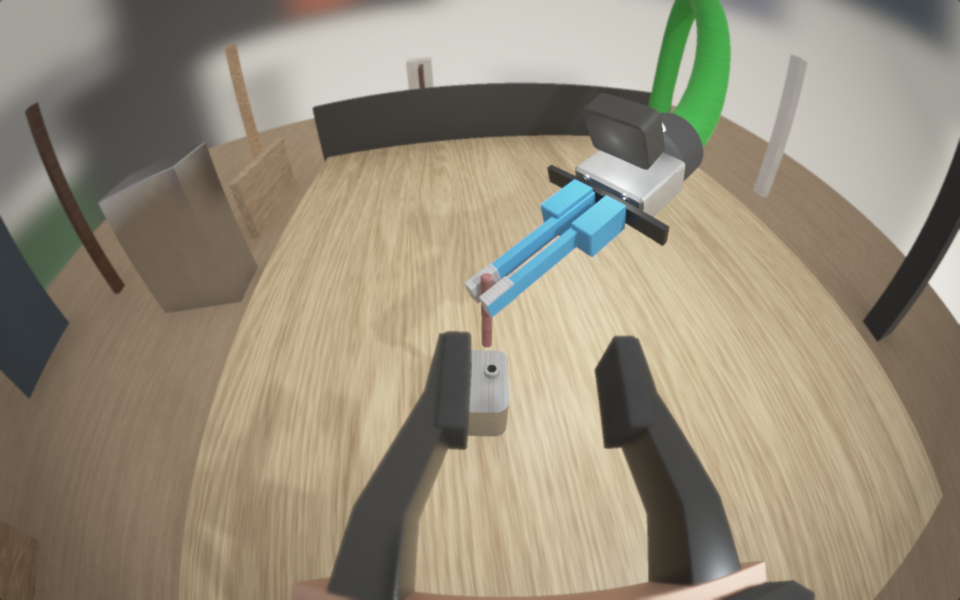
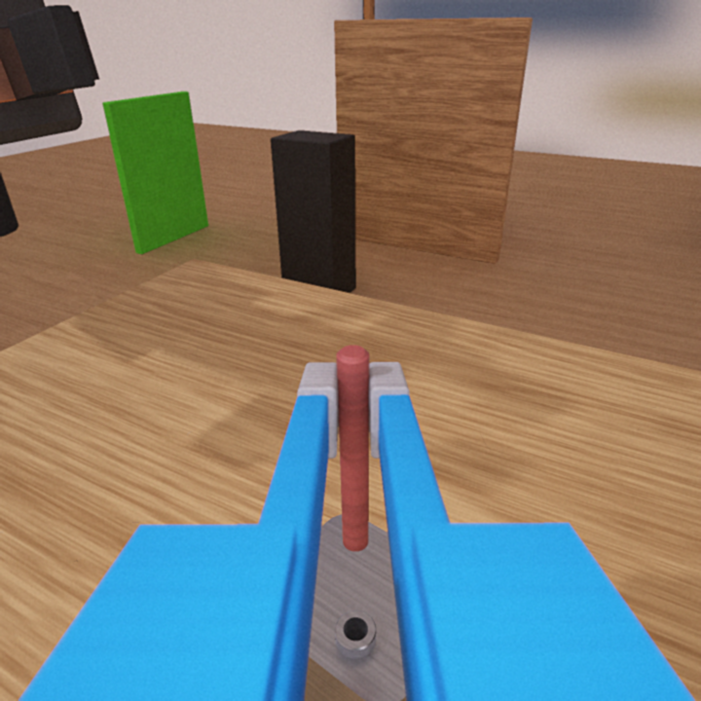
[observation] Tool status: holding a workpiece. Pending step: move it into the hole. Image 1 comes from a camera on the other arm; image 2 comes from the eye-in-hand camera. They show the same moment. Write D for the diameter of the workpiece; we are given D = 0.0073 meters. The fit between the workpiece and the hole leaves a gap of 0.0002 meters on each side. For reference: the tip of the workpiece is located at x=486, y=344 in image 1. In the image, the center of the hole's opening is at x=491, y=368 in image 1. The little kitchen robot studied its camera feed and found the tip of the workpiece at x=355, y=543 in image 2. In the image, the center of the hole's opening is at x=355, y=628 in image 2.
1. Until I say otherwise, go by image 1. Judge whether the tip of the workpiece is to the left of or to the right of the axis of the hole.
Left
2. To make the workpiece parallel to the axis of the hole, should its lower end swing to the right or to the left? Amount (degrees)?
1° right
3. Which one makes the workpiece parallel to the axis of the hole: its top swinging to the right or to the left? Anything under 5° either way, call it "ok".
ok
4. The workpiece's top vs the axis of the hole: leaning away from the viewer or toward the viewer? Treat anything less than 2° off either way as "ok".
ok
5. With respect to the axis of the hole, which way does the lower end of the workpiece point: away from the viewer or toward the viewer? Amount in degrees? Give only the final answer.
0°
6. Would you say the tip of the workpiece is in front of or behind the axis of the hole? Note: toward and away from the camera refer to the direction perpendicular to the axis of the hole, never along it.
In front
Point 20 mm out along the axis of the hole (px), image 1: x=491, y=353
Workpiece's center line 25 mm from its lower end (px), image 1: x=486, y=320
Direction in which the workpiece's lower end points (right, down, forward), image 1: [0.01, 0.71, 0.70]
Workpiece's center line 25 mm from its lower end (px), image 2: x=354, y=478
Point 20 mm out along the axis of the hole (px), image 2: x=355, y=587
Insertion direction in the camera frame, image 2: [0.01, 0.86, 0.51]
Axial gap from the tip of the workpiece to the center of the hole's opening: 34 mm
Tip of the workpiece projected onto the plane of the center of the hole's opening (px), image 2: x=356, y=616
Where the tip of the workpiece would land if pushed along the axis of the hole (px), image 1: x=487, y=371
